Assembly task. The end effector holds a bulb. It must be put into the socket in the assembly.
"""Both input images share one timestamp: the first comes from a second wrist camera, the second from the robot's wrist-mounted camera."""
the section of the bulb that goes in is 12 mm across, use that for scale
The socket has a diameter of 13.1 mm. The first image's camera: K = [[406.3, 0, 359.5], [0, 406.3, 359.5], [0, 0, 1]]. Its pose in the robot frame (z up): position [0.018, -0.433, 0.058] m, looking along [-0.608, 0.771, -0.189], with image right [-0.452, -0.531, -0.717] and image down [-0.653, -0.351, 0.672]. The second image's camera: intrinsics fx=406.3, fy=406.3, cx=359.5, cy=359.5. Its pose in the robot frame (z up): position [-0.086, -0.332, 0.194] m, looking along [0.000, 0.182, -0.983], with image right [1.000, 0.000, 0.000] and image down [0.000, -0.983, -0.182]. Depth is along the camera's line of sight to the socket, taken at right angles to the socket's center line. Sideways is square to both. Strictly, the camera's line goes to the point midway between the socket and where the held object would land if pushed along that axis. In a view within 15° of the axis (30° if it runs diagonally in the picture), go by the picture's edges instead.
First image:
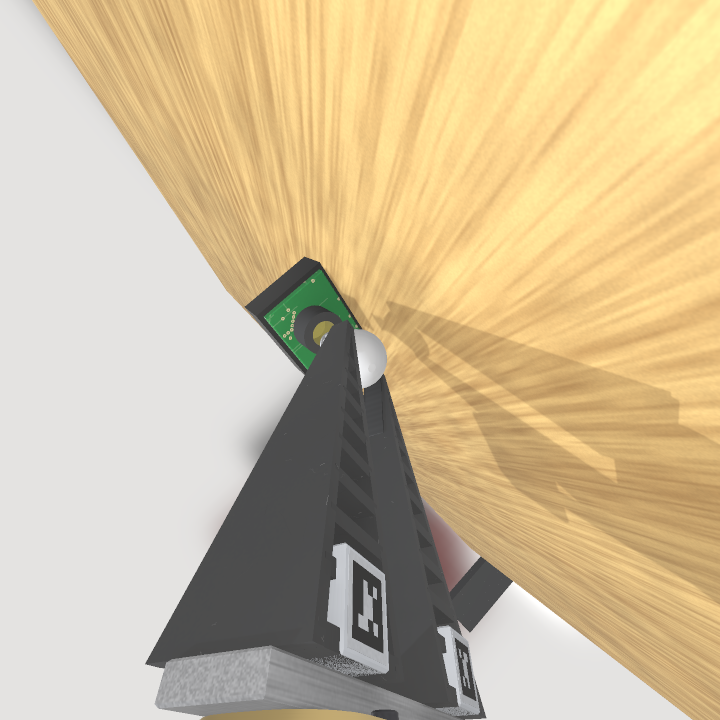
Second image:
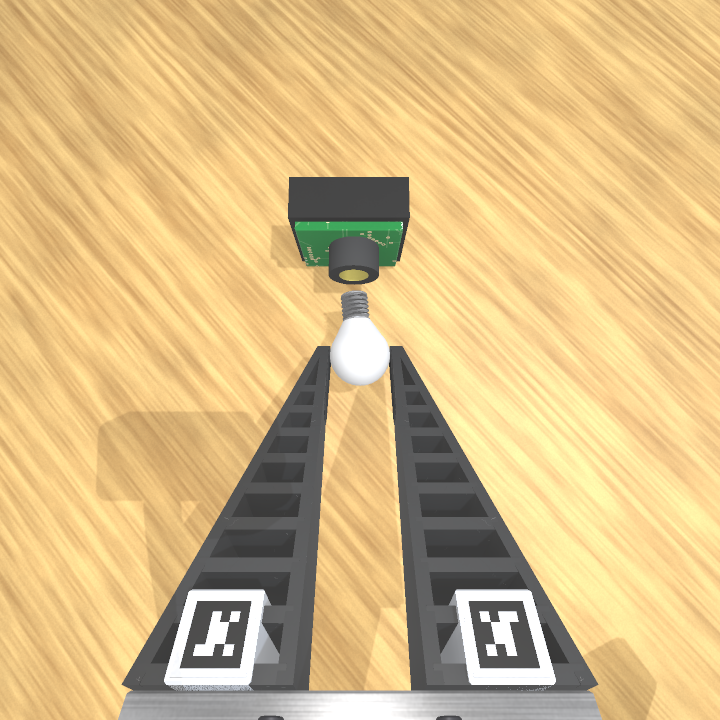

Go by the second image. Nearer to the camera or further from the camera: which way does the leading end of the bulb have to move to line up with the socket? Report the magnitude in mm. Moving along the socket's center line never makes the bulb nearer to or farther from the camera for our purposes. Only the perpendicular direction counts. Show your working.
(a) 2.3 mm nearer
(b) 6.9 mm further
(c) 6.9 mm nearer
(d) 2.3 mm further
The second image: leading end at (353, 295), socket at (353, 275)
The first image: leading end at (330, 342), socket at (324, 333)
Let g be the gap along the axis, d the offset away from the second image's camera, and s the offset to the right in the second image
s ≈ 0.1 mm
In the second image it looks 8.3 mm out along the axis: 0.93 g + 0.38 d = 8.3
In the first image it looks 2.2 mm across the axis (down is positive): -0.95 d - 0.32 s = 2.2
Solving: g = 9.9 mm, d = -2.3 mm
So: d
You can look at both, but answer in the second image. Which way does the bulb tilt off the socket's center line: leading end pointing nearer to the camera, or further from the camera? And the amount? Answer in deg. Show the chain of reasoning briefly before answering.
If it were straight, the bulb would be seen about 70° from end-on
It's seen about 70° from end-on
Its back end leans 70 - 70 = 0°
So: 0 degrees
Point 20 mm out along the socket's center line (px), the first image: (344, 346)
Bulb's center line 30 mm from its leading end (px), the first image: (360, 361)
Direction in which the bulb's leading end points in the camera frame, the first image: [-0.48, -0.29, 0.83]
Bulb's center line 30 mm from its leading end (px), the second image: (360, 362)
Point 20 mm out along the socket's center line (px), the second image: (353, 319)
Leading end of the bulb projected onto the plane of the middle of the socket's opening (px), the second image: (353, 273)
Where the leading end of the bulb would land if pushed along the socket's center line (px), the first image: (321, 336)
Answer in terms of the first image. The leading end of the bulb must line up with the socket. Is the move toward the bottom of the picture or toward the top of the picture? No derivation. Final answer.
Up
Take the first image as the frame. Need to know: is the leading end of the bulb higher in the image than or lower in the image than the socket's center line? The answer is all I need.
Lower
